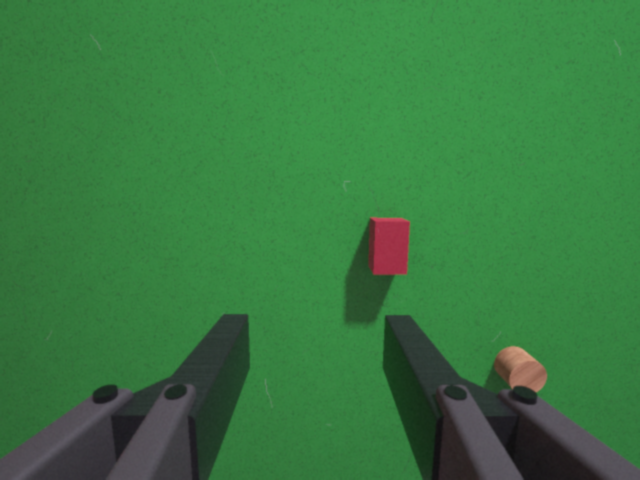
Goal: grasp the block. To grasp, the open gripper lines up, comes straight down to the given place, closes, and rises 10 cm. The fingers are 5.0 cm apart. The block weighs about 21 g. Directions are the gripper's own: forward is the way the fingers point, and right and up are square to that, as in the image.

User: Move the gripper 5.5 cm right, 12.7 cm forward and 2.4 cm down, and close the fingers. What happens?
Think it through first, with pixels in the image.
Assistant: Open fingertips: (355, 291) and (419, 291)
Their height above the table: 1.1 cm
Way in: clear.
Between the pads: nothing. They close 0.6 cm to the side of it.
Answer: The fingers miss it, and close on air.

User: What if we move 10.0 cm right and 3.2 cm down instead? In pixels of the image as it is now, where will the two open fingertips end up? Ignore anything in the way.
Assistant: (508, 418) and (634, 418)

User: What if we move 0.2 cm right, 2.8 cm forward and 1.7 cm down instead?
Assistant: (267, 347) and (374, 347)

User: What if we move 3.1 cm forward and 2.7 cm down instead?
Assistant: (264, 361) and (368, 362)

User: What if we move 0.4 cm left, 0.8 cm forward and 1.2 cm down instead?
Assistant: (243, 359) and (367, 360)
